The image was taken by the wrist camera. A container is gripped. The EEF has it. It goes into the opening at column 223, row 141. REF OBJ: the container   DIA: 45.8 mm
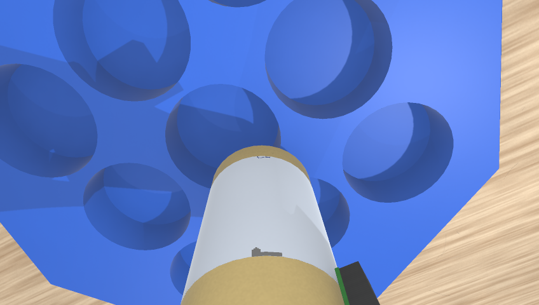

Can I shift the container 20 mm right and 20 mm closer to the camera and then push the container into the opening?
Not yet. That move goes the wrong way. Shift the container 20 mm left and 20 mm closer to the camera. Then push it straight in.

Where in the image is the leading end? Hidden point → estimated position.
(261, 188)

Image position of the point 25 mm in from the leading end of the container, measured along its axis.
(262, 220)

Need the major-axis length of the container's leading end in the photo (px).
88

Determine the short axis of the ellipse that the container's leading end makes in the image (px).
76

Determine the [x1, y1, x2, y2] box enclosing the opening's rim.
[165, 84, 280, 190]

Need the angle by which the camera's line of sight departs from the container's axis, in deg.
31.0

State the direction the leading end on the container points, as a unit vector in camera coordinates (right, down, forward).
[-0.04, -0.41, 0.91]

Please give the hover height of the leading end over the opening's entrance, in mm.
5

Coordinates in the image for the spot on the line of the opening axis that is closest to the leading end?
(222, 145)

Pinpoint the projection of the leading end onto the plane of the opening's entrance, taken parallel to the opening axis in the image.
(261, 182)
